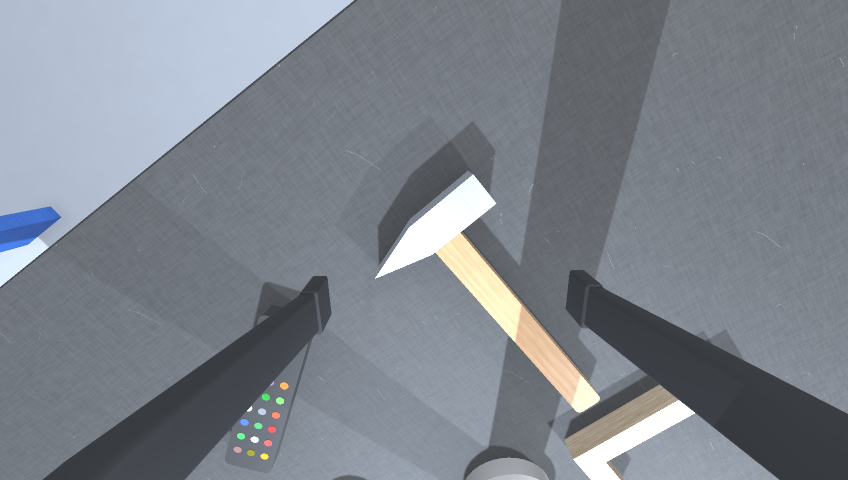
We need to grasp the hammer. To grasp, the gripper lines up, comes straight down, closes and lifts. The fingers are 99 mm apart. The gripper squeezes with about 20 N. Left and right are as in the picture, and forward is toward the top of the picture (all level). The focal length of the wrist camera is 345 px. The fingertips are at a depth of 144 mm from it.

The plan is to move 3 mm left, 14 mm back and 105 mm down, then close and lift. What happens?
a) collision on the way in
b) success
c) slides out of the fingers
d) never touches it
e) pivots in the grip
b

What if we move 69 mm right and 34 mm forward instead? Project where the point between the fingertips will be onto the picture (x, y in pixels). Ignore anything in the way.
(628, 212)

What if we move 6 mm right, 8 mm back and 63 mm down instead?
(450, 259)

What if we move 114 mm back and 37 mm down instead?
(440, 435)

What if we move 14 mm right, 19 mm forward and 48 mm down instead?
(468, 220)
